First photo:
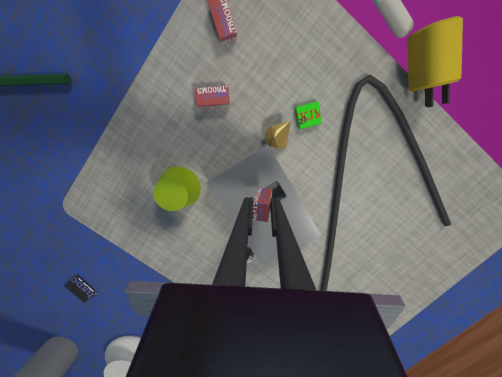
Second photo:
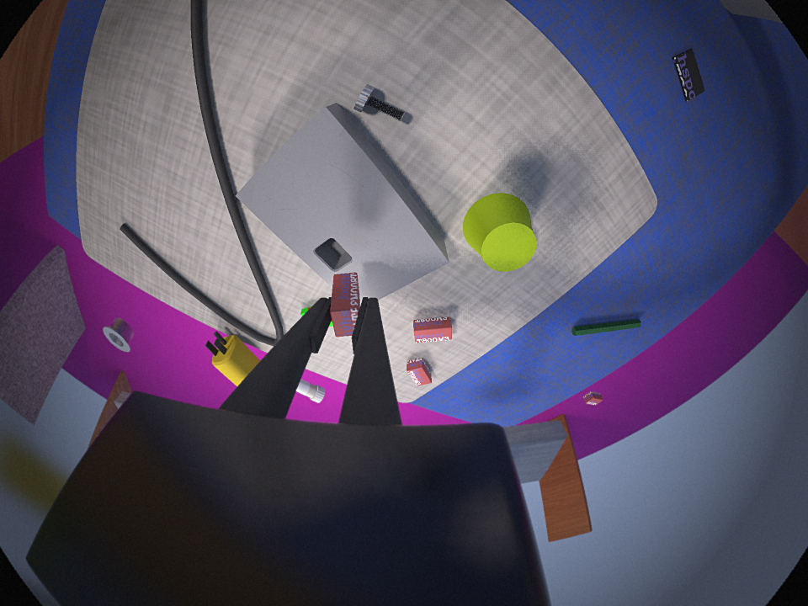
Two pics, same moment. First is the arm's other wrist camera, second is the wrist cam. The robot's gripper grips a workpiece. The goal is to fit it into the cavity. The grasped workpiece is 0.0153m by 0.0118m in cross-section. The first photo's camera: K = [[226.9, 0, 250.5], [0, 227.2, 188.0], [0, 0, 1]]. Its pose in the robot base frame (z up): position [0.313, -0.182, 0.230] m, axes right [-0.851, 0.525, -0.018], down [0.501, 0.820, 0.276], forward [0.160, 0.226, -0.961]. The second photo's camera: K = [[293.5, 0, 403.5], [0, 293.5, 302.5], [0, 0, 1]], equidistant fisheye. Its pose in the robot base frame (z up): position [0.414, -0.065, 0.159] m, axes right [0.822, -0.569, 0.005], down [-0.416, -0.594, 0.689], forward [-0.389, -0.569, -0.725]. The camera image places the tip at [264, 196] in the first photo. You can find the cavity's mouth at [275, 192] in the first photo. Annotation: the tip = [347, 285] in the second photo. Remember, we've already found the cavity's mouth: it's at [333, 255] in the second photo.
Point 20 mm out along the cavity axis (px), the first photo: [277, 199]
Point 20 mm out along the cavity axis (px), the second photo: [326, 277]
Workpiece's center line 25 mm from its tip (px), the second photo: [346, 317]
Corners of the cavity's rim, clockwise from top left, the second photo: [312, 251], [331, 237], [353, 259], [334, 271]
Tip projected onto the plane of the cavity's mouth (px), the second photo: [352, 259]
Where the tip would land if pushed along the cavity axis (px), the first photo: [263, 188]

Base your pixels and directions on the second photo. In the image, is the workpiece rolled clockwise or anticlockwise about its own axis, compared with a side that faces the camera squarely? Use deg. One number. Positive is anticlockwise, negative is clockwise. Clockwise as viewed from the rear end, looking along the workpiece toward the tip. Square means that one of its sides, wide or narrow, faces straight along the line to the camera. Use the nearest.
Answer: 8.1

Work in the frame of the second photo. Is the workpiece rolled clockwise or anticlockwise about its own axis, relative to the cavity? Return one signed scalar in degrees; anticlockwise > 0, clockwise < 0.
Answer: -34.7

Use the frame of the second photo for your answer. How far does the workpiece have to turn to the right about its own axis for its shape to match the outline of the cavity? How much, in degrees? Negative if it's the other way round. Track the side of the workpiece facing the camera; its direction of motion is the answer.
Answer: -34.7

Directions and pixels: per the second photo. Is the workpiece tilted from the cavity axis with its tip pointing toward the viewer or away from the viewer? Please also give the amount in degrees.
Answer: Away, 8.5 degrees

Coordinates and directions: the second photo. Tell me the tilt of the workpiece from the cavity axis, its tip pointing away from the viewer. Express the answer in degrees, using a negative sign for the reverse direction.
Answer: 8.5

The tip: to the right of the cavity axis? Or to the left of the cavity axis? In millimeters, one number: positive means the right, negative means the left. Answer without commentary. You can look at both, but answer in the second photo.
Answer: 11.4

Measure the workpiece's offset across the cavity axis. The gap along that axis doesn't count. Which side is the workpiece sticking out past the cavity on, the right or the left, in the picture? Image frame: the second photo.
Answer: right

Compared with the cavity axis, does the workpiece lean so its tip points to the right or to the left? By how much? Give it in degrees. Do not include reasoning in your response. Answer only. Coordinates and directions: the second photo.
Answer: Left, 5.5 degrees

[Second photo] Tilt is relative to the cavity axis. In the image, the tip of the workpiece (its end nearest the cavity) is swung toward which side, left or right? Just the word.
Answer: left
